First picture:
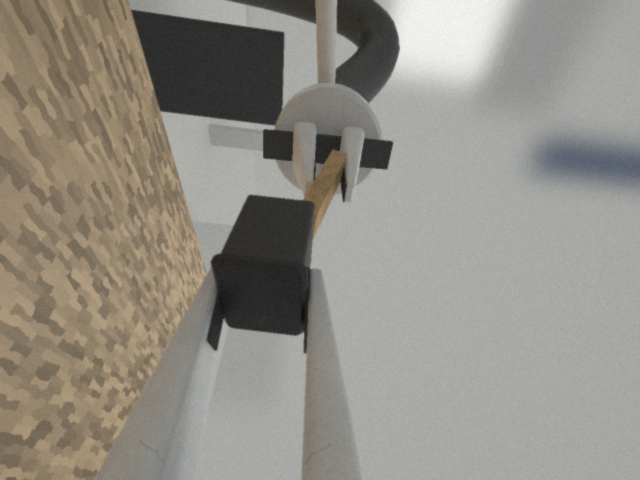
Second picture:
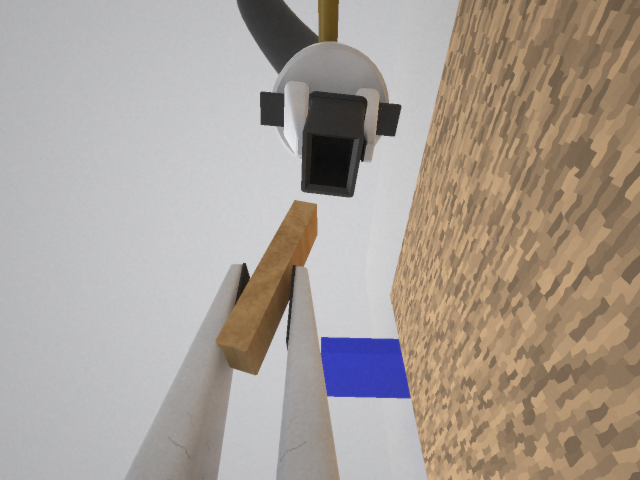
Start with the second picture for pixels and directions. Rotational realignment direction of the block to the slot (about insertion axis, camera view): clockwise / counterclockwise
clockwise

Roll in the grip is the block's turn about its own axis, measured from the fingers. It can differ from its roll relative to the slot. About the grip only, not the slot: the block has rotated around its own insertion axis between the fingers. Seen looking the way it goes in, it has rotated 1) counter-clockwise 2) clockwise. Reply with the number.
1

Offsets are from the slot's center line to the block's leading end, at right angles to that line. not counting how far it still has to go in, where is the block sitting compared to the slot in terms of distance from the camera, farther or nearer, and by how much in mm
farther, 13.3 mm

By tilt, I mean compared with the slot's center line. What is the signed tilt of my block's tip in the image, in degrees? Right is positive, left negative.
11.0°

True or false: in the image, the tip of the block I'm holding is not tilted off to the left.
True

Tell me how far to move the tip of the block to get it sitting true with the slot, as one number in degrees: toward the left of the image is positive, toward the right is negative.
11.0°

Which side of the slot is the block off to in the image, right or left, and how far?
Left, 6.3 mm

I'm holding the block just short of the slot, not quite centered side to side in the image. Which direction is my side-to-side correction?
Rightward.

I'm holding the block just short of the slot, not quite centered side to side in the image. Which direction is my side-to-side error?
Leftward.
